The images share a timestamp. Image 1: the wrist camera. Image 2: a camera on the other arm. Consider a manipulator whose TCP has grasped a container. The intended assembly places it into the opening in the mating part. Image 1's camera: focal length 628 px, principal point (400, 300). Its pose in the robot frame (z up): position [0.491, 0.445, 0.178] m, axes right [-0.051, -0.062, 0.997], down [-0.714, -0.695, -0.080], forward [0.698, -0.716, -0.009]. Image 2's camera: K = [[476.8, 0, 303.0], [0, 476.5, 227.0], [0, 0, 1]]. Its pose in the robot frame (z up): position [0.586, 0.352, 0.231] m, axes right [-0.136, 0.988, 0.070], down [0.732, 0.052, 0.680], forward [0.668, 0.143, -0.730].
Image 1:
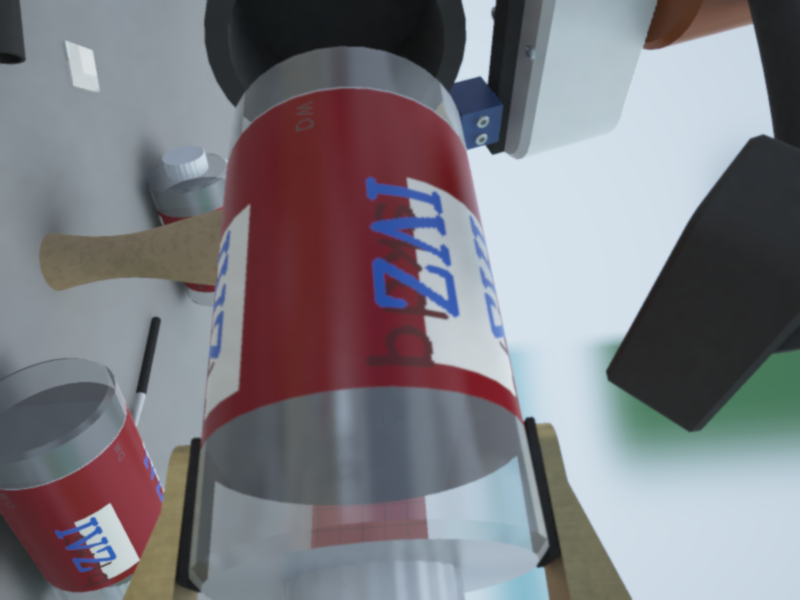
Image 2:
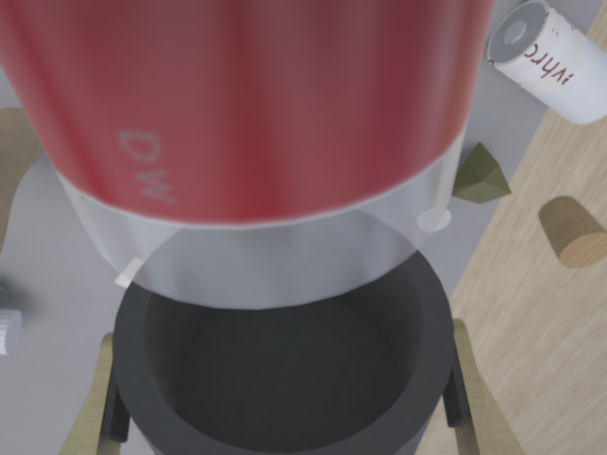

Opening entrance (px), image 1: (338, 50)
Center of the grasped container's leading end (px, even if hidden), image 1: (347, 143)
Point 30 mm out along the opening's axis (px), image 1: (345, 115)
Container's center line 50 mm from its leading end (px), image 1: (357, 304)
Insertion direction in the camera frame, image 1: [-0.11, -0.80, 0.58]
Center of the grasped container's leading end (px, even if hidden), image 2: (269, 171)
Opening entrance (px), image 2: (284, 308)
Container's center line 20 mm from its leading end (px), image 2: (254, 56)
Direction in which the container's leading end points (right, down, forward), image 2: [0.05, 0.71, 0.70]
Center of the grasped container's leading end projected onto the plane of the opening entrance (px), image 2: (279, 308)
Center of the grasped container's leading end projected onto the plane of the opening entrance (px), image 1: (338, 53)
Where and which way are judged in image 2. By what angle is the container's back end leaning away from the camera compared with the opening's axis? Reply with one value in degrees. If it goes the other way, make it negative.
1.8
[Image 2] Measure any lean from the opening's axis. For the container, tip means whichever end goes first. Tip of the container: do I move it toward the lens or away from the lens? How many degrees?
Away from the lens, 1.8°
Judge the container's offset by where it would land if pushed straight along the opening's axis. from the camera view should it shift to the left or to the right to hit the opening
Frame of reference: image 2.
to the right
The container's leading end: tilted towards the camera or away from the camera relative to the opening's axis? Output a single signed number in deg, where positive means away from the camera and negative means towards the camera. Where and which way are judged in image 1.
-2.3
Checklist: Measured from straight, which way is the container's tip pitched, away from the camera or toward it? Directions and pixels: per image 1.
The tip is pitched 2.3° toward the camera.
